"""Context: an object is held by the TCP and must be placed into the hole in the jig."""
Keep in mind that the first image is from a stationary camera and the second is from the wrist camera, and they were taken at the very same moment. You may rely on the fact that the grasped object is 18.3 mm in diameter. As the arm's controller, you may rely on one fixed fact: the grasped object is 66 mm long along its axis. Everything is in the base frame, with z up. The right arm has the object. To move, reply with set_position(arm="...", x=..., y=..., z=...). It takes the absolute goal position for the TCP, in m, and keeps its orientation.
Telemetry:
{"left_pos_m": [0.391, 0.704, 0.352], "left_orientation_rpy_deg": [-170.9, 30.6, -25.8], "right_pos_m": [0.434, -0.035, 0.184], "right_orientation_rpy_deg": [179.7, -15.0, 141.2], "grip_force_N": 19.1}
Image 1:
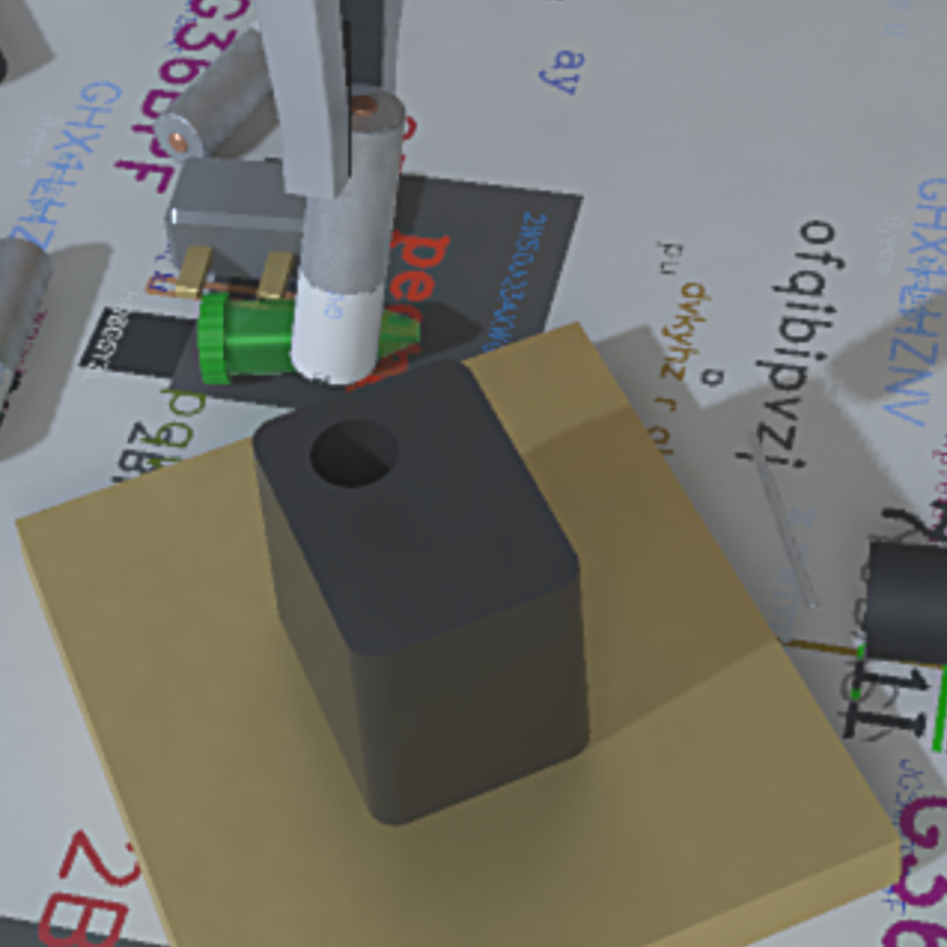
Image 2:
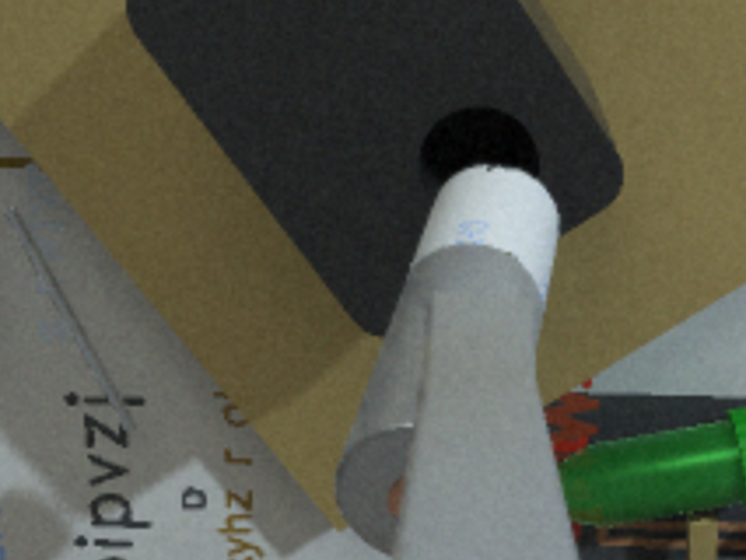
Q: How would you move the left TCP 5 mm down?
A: set_position(arm="left", x=0.391, y=0.704, z=0.347)
